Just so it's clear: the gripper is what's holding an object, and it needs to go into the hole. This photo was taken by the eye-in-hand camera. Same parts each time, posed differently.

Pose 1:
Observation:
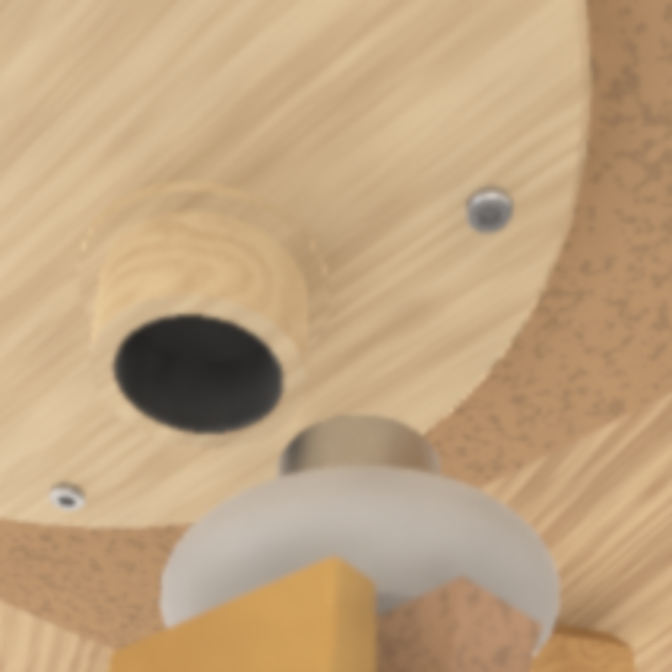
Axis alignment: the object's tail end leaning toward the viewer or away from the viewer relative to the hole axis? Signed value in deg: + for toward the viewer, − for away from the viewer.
0

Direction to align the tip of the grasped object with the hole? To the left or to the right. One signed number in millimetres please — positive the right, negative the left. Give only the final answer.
-13.8

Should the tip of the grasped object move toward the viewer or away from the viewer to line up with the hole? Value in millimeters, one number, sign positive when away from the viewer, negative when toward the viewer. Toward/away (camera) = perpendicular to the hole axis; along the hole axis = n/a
3.8
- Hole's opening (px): (199, 378)

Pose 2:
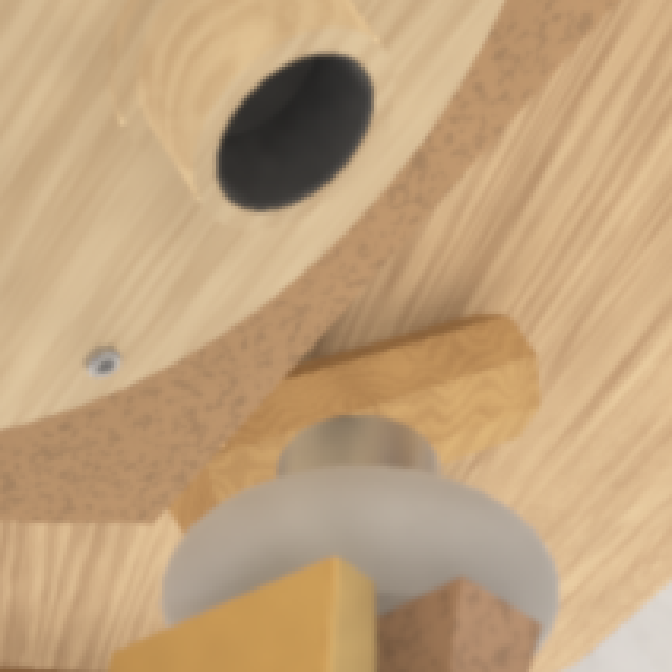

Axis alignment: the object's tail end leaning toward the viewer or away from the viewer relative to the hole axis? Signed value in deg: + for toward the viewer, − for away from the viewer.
22

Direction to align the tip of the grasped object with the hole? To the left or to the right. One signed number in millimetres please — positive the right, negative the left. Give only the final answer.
10.5

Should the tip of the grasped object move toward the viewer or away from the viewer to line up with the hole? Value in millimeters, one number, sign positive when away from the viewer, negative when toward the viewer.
-3.0
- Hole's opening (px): (296, 137)

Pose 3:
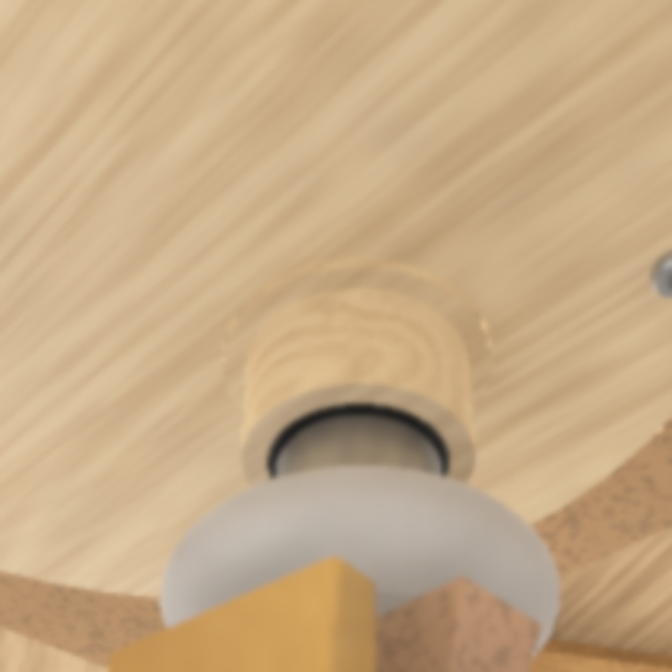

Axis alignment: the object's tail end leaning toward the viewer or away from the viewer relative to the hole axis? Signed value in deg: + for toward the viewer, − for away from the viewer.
0

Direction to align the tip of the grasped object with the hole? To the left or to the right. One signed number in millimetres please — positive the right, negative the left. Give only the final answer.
0.0

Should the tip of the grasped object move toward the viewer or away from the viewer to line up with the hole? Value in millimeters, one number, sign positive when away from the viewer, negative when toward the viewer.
0.0
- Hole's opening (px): (358, 465)

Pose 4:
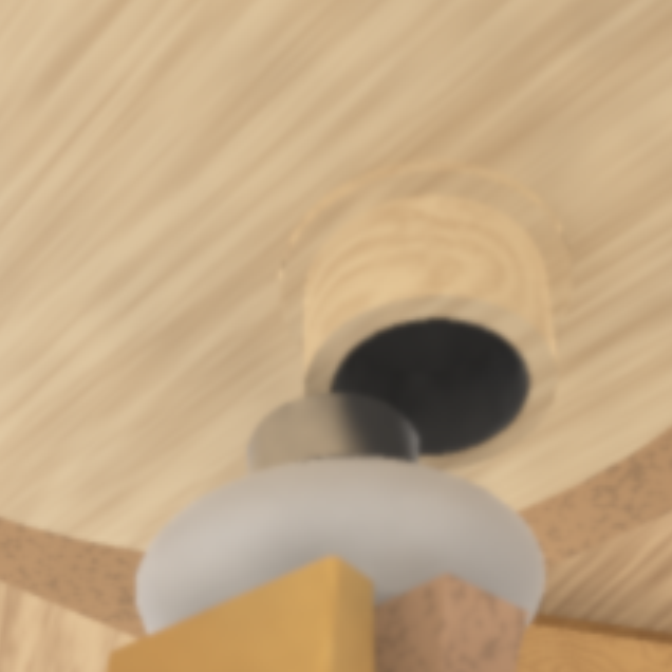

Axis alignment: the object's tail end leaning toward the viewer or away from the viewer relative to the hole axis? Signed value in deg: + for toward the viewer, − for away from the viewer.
-5

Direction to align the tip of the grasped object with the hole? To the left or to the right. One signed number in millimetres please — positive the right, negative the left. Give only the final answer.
7.7

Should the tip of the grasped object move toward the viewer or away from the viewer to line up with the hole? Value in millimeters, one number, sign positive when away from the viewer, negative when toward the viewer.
-4.5
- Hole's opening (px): (429, 393)

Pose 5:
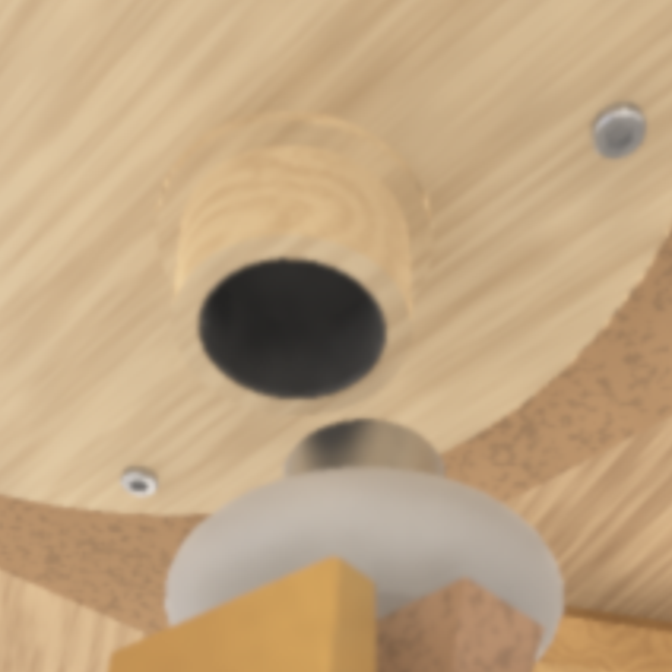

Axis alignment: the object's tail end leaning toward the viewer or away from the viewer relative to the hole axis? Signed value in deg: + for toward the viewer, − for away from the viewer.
1

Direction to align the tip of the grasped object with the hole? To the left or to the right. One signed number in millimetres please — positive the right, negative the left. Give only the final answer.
-5.9

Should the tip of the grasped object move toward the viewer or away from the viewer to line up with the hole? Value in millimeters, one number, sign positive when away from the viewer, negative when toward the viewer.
-6.9
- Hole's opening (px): (292, 334)
